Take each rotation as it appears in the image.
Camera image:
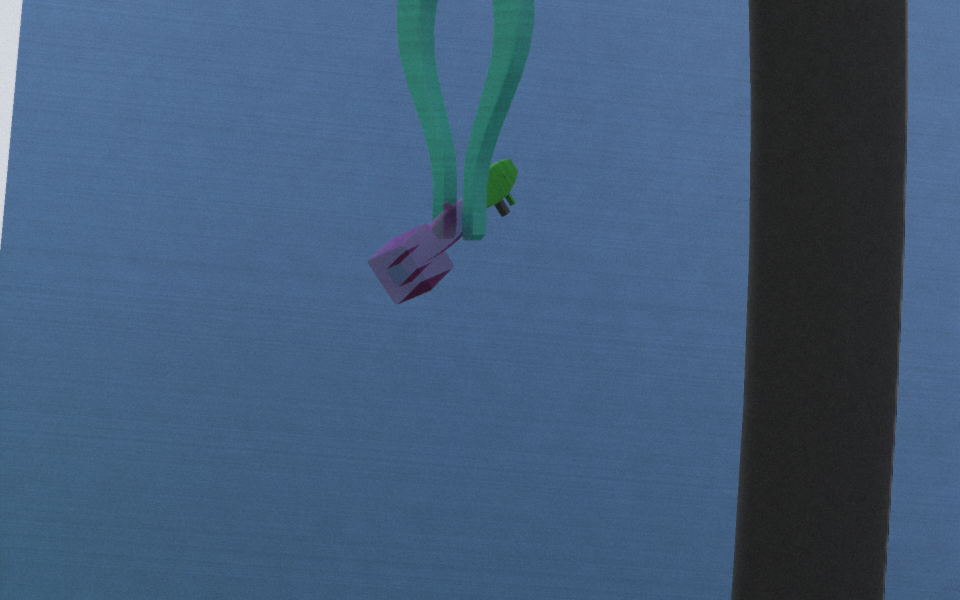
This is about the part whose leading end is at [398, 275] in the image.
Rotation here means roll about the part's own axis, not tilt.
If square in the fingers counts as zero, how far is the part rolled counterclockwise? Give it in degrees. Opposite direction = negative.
19
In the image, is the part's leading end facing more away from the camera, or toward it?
Toward
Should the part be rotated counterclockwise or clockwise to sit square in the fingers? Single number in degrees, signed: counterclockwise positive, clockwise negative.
-19
